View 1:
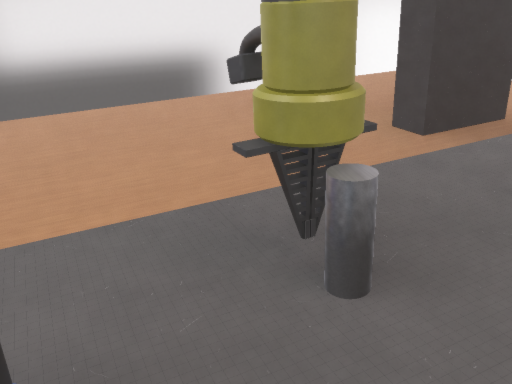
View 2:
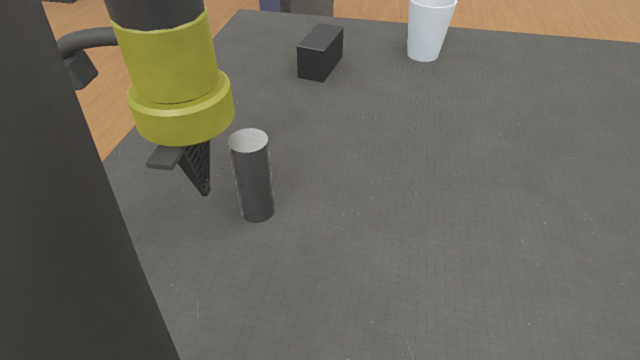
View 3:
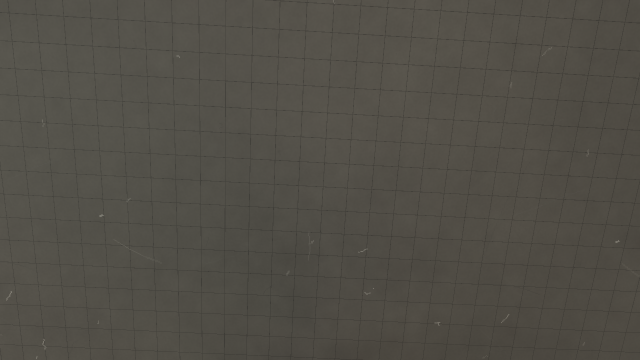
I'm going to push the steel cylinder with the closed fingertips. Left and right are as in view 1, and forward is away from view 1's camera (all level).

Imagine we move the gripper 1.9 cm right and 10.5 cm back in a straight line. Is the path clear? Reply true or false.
false
